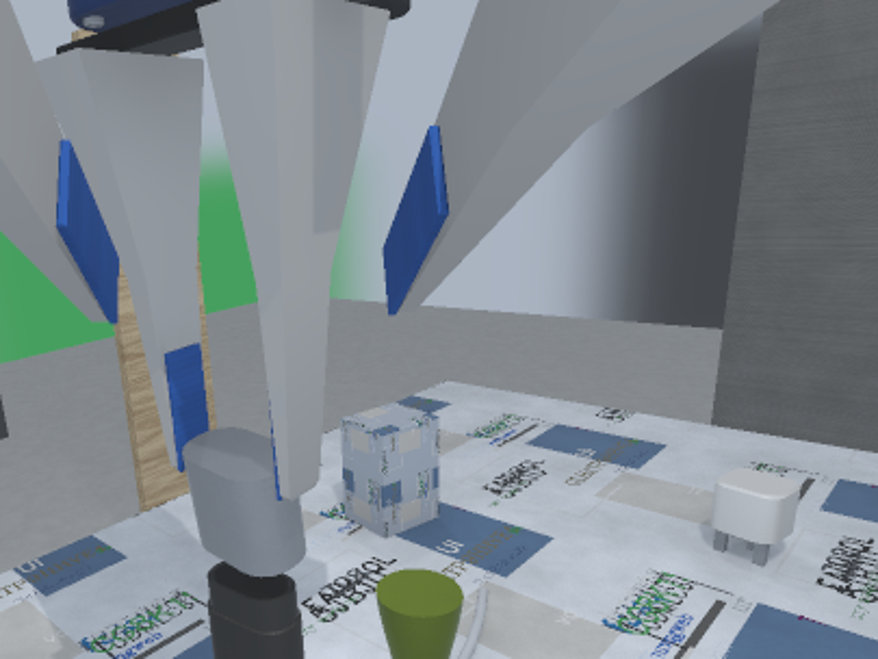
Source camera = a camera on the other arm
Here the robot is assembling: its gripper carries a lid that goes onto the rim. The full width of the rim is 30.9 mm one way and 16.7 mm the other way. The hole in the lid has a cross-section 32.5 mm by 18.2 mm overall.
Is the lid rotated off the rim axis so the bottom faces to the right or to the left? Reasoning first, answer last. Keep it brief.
Bottom at (252, 543)
30 mm back along its center line: (238, 461)
If it were straight, that would be at (244, 455)
The difference has a component of 6.4 px to the left
At about 3.35 px/mm, that's 6.4 / 3.35 = 1.9 mm
Its upper end leans asin(1.9 / 30) = 4° that way, so its bottom points to the right
Answer: Right

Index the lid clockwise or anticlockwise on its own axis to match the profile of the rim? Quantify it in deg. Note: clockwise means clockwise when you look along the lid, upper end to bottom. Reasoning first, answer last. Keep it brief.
Across its bottom, its midline runs from (224, 562) to (278, 525)
Matched to the rim, that would run from (228, 564) to (274, 524)
So it's rolled about 8° clockwise
Answer: Anticlockwise, 8 degrees

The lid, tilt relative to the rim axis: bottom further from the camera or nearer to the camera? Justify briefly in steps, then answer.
If it were straight, the lid would be seen about 61° from end-on
It's seen about 54° from end-on
Its upper end leans 61 - 54 = 7° nearer to the camera, so its bottom points further from the camera
Answer: Further

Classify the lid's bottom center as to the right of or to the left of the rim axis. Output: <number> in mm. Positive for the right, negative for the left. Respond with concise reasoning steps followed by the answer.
Bottom at (252, 543), rim at (250, 579)
Gap along the axis ≈ 11.7 mm
Pushed straight on, it lands at (255, 576)
Its miss has a component of 5.0 px to the right
Scale that way ≈ 3.14 px/mm
Offset = 5.0 / 3.14 = 1.6 mm
Answer: 1.6

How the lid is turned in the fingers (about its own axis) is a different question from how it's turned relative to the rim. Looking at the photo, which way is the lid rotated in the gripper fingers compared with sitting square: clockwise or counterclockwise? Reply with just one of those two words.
clockwise

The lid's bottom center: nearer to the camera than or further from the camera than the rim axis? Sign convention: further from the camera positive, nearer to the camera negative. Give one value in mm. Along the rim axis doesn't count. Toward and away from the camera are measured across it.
1.7

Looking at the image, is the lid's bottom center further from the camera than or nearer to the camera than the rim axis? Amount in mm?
Further, 1.7 mm
